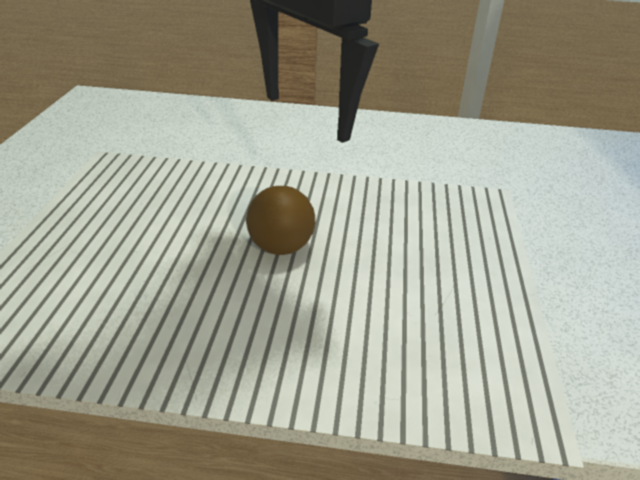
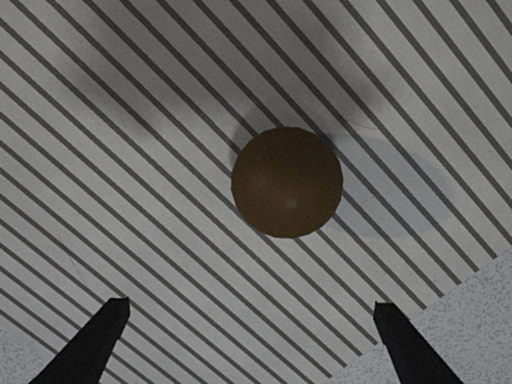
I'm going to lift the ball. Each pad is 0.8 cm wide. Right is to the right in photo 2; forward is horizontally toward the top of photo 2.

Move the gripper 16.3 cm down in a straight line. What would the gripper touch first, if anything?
The ball
